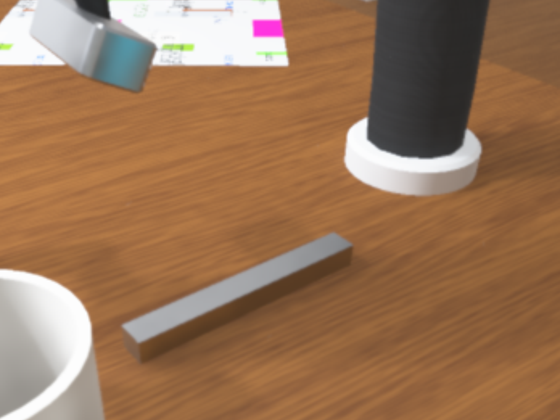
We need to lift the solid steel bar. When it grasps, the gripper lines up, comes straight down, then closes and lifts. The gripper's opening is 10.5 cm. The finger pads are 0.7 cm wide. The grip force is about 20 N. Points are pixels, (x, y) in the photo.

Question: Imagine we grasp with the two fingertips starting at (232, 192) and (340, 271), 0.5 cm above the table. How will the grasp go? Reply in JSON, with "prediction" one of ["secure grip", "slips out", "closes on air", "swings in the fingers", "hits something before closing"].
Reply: {"prediction": "swings in the fingers"}
